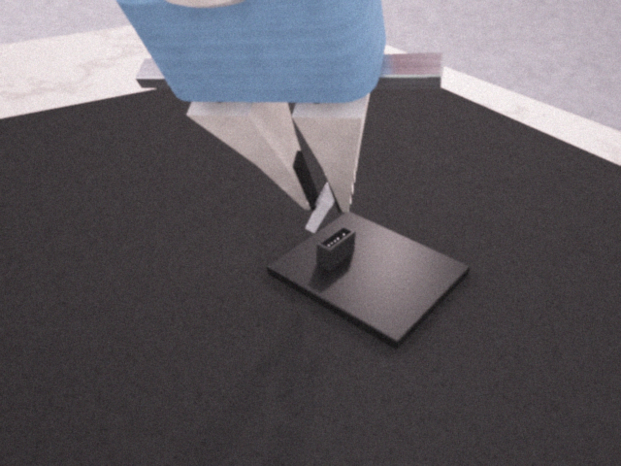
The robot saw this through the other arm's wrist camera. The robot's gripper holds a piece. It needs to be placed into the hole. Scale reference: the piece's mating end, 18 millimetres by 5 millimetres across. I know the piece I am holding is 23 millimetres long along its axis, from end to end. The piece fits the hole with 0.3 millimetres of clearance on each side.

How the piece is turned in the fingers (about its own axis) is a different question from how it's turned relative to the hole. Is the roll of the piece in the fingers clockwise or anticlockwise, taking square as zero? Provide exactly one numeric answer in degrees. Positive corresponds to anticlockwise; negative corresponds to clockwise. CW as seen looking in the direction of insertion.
-3.2

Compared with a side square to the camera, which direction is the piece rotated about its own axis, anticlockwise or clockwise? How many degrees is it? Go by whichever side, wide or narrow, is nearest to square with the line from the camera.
3.1 deg anticlockwise

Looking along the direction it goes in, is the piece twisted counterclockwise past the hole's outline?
Yes.

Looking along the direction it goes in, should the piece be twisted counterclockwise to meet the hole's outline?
No.

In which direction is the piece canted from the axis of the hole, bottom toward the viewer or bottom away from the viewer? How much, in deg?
14.5 deg away

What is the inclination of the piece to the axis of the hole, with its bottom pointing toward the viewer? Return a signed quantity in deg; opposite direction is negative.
-14.5

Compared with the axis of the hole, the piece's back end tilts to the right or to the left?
right

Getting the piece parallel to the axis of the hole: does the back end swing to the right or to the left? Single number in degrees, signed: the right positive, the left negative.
-20.5

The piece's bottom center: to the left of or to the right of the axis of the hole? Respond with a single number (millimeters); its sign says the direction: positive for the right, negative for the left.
-11

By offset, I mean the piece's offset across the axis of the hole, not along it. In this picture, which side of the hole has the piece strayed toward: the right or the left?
It has strayed toward the left.

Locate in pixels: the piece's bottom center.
(315, 219)

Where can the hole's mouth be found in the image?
(336, 237)

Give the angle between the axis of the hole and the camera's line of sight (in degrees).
53.9

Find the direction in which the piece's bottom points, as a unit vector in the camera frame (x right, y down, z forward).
[-0.35, 0.59, 0.73]

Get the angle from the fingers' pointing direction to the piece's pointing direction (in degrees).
34.8

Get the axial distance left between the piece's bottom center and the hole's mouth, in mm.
11

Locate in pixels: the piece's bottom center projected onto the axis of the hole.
(337, 218)

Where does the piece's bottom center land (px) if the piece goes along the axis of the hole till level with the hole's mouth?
(315, 238)
